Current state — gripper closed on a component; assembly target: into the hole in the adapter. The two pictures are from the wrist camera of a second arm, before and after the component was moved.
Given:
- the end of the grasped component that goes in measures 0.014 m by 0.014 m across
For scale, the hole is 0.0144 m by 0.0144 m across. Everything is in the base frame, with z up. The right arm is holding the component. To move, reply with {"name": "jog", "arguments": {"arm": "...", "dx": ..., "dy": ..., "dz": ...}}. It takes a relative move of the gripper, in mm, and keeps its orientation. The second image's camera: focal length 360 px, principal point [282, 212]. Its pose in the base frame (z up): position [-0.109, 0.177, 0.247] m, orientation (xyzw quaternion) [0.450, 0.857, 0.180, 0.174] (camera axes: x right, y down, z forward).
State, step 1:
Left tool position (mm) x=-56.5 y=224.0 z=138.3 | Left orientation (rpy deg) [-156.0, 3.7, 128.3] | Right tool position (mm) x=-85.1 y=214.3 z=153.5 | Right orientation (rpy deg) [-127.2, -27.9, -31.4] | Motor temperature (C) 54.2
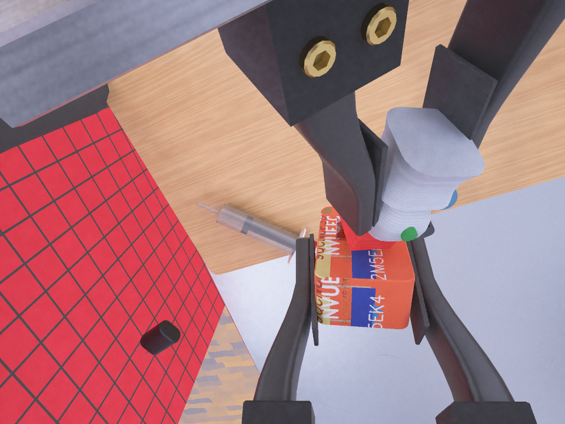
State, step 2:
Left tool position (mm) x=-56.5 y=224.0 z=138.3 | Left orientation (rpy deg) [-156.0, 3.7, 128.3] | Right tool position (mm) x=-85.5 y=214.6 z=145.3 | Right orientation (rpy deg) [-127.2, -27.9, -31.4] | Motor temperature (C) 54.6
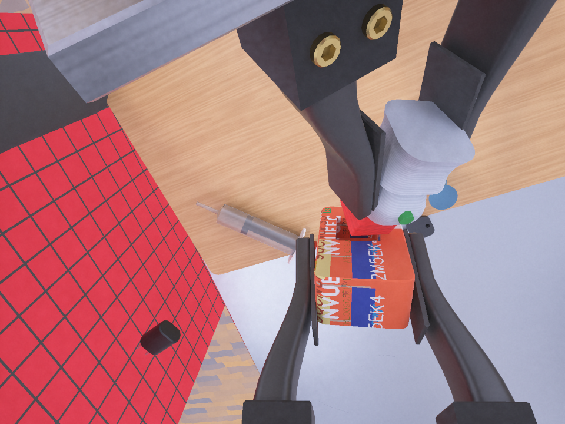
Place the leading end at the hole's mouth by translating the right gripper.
{"name": "jog", "arguments": {"arm": "right", "dx": 4.6, "dy": 1.2, "dz": 0.0}}

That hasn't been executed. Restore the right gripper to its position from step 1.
{"name": "jog", "arguments": {"arm": "right", "dx": 0.4, "dy": -0.3, "dz": 8.2}}
